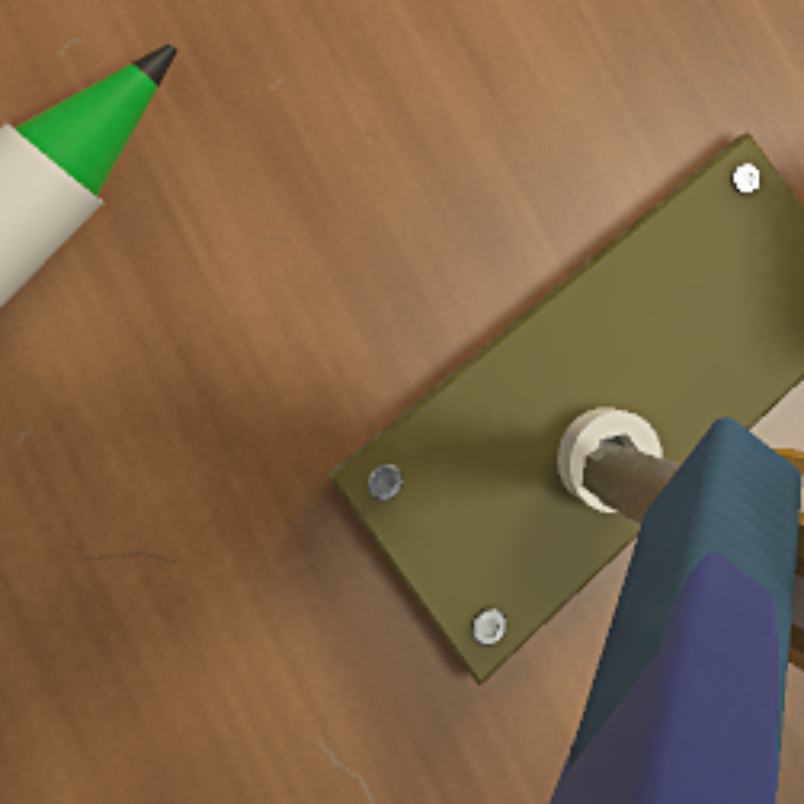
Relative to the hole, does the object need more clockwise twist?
Yes.
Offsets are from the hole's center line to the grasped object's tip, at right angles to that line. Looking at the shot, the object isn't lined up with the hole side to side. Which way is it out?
Left
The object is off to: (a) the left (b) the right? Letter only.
a
